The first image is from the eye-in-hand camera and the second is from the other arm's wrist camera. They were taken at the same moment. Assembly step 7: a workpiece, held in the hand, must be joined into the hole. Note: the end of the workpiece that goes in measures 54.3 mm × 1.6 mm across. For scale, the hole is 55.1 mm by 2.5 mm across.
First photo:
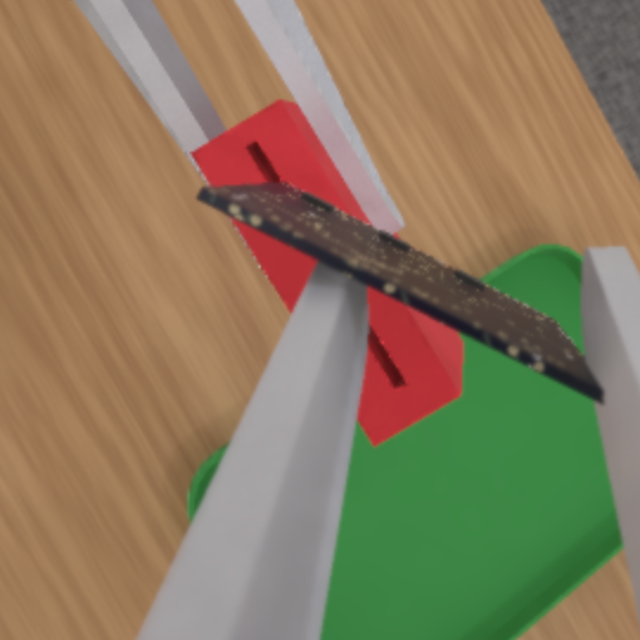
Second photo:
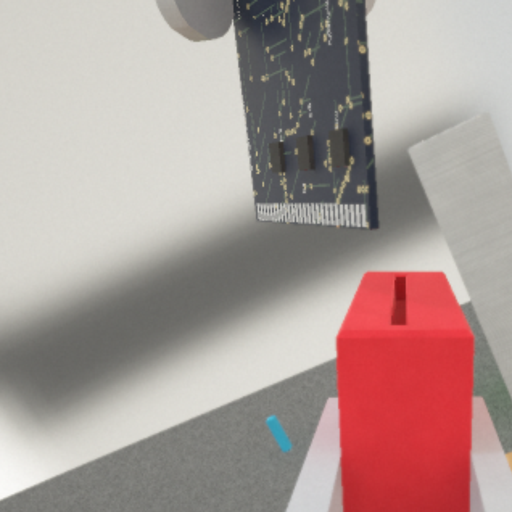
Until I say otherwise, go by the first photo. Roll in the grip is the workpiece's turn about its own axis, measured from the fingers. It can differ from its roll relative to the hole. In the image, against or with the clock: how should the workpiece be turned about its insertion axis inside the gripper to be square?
against the clock
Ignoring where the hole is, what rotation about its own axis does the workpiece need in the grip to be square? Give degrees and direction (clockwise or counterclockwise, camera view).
28.5° counterclockwise
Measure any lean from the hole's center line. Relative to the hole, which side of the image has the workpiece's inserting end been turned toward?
Left
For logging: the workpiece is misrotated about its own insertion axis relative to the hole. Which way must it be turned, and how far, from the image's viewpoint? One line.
clockwise 31.7 degrees
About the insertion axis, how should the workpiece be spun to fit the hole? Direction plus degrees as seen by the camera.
CW 31.7°
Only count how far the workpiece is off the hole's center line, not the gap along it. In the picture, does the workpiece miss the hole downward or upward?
It misses upward in the picture.
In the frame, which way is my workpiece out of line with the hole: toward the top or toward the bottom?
top
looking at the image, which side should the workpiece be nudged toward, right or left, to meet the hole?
left
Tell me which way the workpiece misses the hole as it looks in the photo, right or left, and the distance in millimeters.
Right, 18.8 millimeters
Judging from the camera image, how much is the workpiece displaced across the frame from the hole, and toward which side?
18.8 mm toward the right
